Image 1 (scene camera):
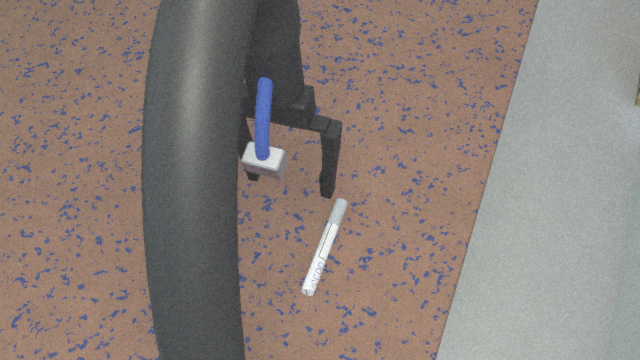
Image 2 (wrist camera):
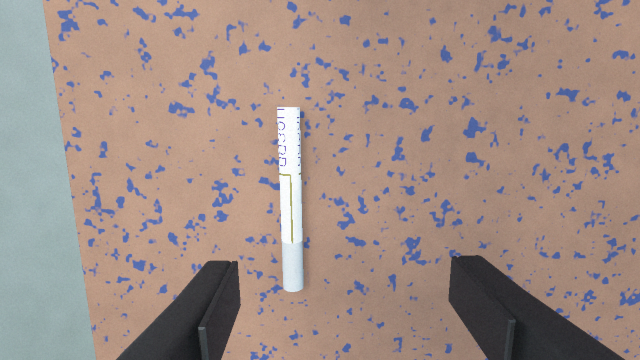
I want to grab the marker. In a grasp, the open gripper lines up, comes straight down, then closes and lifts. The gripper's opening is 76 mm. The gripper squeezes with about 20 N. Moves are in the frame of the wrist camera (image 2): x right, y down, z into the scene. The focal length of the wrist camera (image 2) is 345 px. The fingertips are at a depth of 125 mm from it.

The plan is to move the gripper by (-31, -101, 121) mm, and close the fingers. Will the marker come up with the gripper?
No

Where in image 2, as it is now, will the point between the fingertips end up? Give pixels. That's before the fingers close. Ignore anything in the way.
(289, 89)

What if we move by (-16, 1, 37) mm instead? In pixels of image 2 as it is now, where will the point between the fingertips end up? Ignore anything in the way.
(305, 259)

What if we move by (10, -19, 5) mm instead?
(371, 227)

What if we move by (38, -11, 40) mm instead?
(417, 233)

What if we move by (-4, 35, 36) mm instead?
(330, 333)

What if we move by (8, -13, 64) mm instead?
(350, 222)

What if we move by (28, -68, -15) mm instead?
(436, 80)

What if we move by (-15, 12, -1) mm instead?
(302, 316)
